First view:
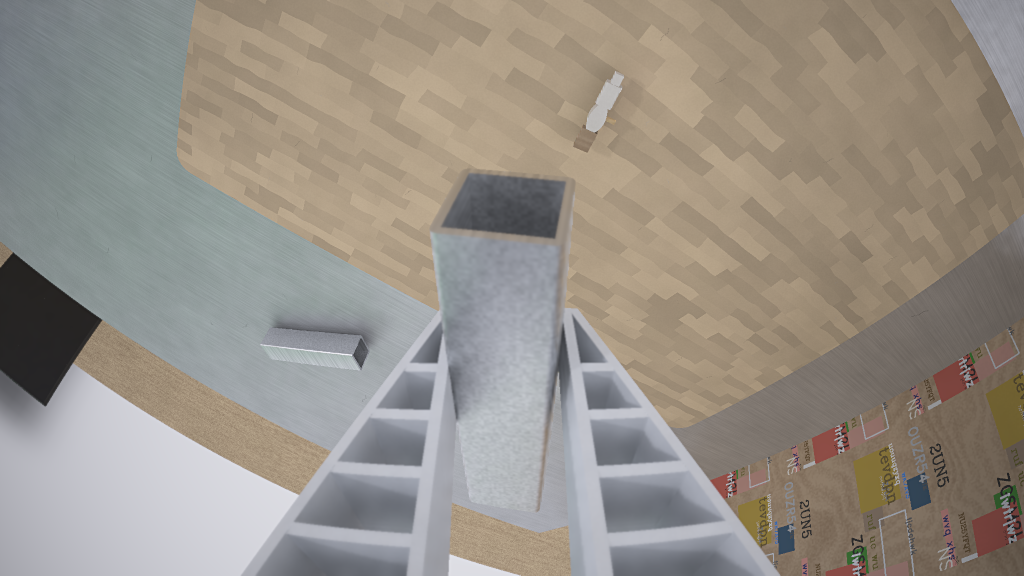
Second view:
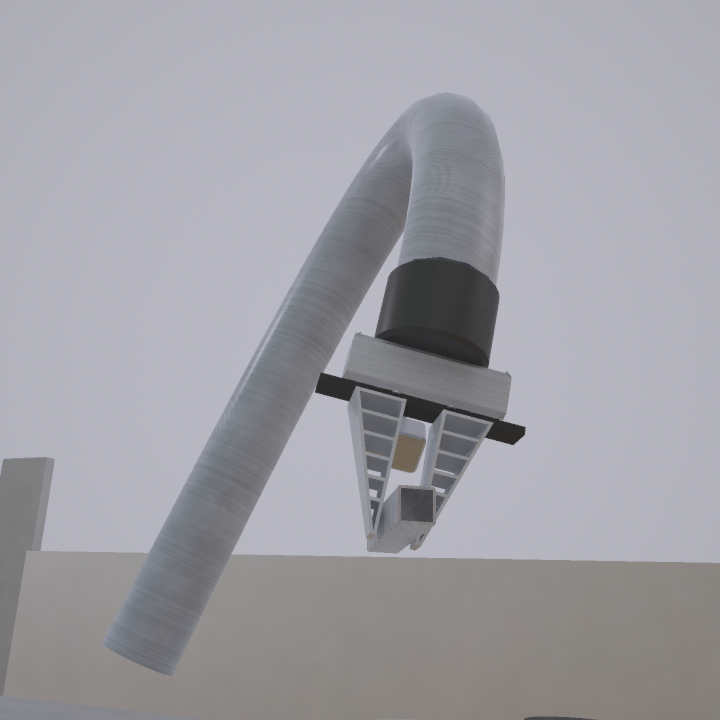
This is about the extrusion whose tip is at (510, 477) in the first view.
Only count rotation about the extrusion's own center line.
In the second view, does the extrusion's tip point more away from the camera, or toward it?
toward

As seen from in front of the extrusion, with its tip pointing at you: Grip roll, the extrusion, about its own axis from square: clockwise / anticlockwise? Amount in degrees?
10.7° anticlockwise
